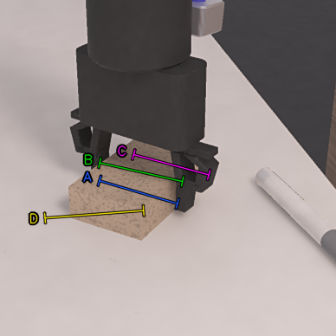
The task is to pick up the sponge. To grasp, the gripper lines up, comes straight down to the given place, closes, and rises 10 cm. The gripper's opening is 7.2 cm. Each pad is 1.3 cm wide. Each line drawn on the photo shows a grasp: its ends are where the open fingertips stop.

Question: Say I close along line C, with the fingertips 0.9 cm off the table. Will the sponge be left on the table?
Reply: No
